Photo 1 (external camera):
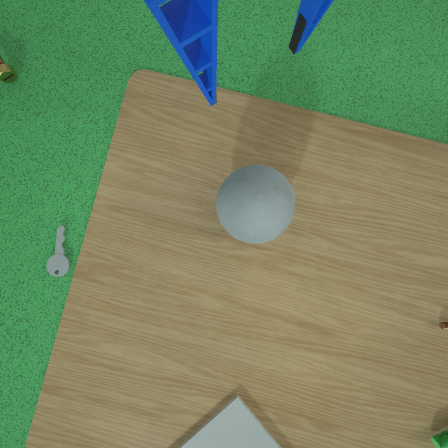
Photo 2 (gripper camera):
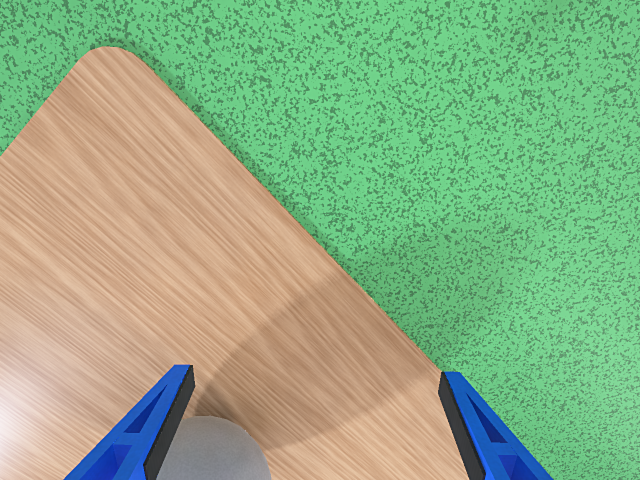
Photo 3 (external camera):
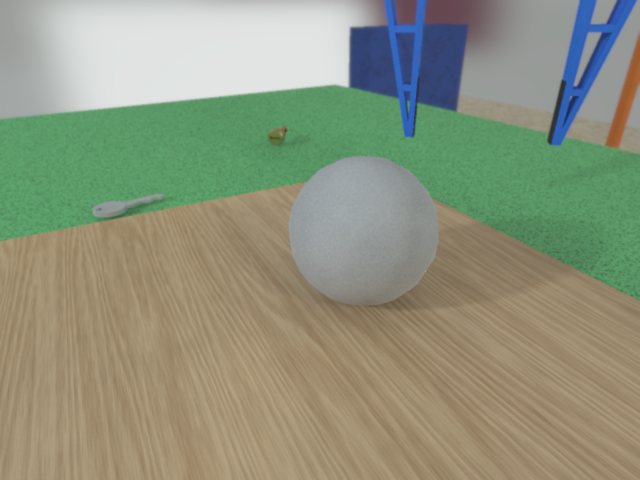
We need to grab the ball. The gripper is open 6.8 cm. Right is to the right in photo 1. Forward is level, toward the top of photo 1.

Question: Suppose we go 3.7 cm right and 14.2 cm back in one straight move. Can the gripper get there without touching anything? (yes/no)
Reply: no
